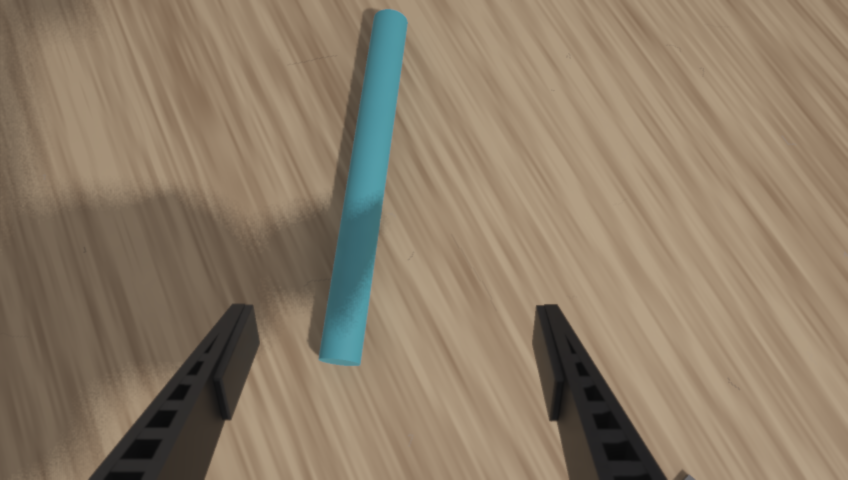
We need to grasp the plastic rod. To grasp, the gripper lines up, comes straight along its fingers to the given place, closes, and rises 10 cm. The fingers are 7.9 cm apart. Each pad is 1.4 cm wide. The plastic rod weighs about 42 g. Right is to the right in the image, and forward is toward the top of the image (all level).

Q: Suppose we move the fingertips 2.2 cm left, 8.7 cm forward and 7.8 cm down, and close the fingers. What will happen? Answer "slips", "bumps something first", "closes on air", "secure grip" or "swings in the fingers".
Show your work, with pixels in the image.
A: Open fingertips: (273, 172) and (446, 172)
Their height above the table: 2.2 cm
Way in: clear.
The fingers overlap it by 0.2 cm from their tips.
They meet a corner or a slope.
That's too steep for friction to hold.
Answer: slips

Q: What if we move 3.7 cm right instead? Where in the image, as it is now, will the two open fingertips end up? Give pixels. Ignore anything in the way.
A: (386, 323) and (664, 323)

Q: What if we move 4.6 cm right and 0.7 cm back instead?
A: (417, 349) and (698, 349)
